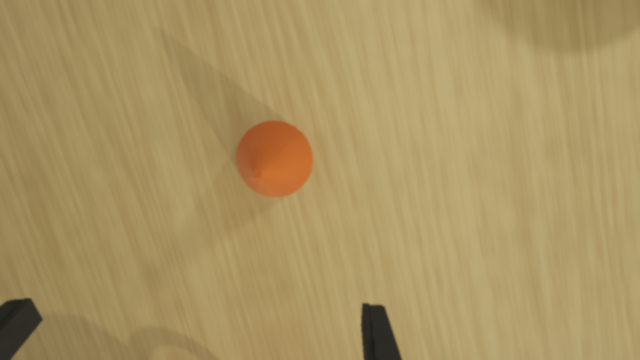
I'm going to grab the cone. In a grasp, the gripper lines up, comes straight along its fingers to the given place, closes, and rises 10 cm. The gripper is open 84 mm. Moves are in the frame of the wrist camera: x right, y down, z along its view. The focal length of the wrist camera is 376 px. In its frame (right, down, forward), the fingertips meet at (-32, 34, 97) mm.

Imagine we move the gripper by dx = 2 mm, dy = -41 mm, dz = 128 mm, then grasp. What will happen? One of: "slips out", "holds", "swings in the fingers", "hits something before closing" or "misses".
holds

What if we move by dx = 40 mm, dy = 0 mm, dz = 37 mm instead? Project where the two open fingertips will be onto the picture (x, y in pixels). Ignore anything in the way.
(226, 272) and (462, 275)
